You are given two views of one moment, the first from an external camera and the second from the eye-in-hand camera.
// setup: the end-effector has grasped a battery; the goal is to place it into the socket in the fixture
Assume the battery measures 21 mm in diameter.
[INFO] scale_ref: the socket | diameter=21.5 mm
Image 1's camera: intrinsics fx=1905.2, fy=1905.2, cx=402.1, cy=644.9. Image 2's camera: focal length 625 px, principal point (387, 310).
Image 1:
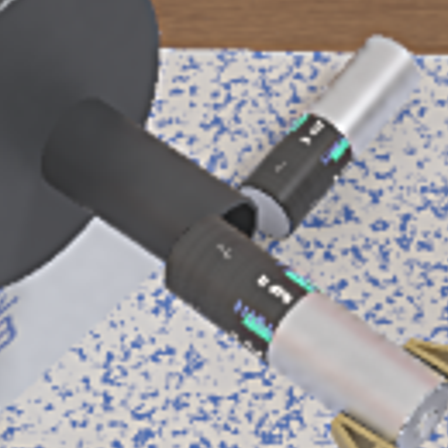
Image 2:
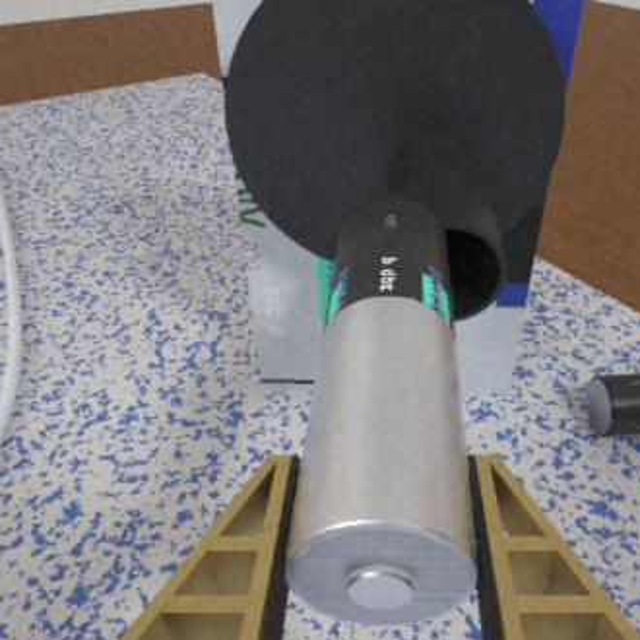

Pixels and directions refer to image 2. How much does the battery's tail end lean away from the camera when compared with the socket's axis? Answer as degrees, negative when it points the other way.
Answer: +1
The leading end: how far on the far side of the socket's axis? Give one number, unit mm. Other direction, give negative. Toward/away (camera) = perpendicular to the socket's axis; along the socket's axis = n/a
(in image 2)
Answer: -9.1
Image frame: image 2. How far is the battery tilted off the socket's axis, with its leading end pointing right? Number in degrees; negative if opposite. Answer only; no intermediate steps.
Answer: +1
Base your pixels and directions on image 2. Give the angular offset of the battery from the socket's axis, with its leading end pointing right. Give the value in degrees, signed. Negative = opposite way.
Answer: +1
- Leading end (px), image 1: (192, 253)
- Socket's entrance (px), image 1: (225, 243)
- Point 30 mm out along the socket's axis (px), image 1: (322, 309)
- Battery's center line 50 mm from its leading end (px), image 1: (356, 372)
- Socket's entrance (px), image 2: (447, 275)
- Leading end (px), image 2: (392, 242)
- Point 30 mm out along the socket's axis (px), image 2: (461, 374)
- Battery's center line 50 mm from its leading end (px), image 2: (385, 437)
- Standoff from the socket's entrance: 0.4 mm
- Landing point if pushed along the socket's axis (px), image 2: (392, 241)
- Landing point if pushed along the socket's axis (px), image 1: (191, 252)
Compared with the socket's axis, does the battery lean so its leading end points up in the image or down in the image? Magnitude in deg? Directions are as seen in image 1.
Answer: Up, 2°
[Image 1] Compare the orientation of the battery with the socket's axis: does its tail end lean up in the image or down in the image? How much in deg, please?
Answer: Down, 2°
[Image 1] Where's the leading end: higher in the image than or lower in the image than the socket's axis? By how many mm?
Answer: Lower, 6.3 mm
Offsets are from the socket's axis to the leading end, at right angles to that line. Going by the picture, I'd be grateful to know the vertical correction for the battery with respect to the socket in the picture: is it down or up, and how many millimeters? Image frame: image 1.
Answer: Up, 6.3 mm
